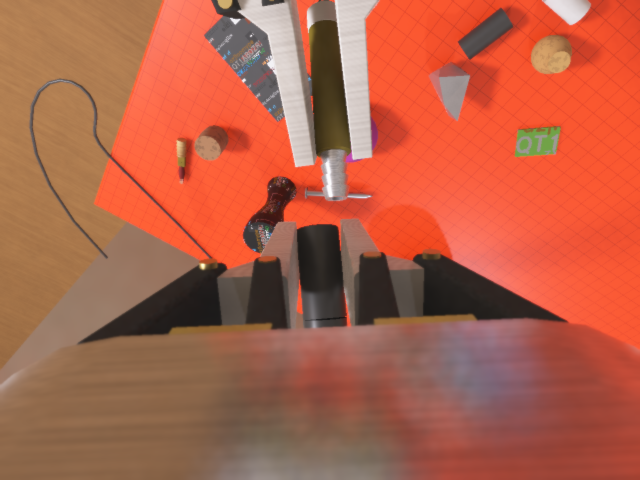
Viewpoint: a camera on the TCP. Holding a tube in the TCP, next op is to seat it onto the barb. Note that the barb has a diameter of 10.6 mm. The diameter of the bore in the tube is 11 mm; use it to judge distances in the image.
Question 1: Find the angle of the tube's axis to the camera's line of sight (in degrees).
78°

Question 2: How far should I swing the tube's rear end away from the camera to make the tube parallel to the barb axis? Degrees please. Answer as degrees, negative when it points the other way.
2

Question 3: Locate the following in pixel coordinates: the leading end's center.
[317, 228]

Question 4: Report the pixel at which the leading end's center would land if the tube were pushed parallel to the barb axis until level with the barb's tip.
[315, 201]

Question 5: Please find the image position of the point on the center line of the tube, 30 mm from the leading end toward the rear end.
[324, 307]

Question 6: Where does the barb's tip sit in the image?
[336, 198]

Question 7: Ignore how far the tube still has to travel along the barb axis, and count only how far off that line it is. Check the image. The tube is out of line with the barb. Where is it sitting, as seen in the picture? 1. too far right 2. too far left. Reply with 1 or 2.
2

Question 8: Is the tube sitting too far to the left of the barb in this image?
Yes

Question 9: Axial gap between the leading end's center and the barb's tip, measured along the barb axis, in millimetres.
11 mm

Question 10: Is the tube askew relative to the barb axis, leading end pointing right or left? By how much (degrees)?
left, 2°

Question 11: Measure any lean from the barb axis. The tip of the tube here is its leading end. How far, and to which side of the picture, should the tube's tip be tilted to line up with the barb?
2° to the right

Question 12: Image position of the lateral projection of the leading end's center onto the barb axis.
[338, 226]

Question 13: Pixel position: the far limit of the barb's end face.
[336, 201]

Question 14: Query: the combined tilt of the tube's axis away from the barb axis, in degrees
2°
